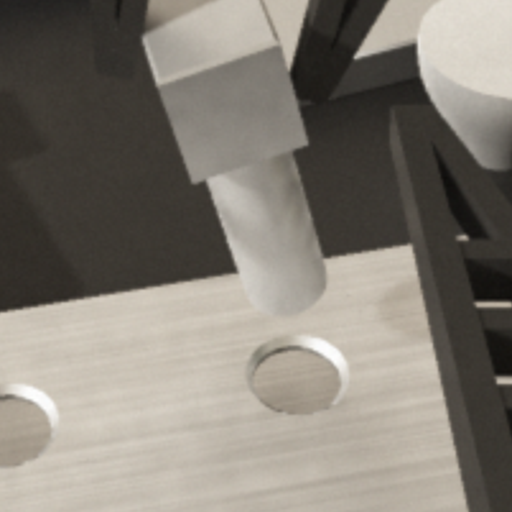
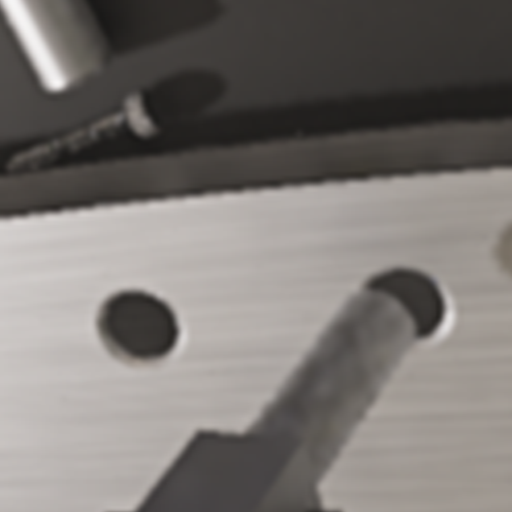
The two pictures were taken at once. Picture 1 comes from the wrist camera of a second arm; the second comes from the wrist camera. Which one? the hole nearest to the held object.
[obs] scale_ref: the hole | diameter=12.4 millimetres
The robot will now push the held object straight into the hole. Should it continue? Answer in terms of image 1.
Not yet. Tilt the held object's rear end 12.1° right and 8.8° away from the camera, pivoting on its tip. Move the held object 2.0 mm right and 4.8 mm toward the camera. Then push it straight in.
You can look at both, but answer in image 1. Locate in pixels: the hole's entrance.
(297, 374)
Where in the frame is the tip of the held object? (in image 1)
(287, 286)
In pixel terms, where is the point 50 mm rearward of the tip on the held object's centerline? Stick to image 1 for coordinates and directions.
(209, 41)
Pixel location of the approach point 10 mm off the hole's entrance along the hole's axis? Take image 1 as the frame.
(300, 326)
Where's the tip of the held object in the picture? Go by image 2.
(380, 319)
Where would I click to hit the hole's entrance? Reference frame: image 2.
(403, 309)
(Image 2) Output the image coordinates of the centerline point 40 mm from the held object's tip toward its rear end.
(247, 505)
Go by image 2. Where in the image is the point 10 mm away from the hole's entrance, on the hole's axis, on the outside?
(392, 343)
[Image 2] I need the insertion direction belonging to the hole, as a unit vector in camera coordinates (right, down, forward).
[0.23, -0.60, 0.77]
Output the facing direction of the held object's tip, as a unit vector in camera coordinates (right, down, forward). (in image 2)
[0.44, -0.65, 0.62]
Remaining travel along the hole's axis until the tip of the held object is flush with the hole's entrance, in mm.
12.5 mm
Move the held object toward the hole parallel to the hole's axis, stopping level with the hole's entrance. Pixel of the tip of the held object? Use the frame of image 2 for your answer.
(395, 278)
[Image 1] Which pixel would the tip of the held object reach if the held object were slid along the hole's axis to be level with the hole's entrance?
(284, 347)
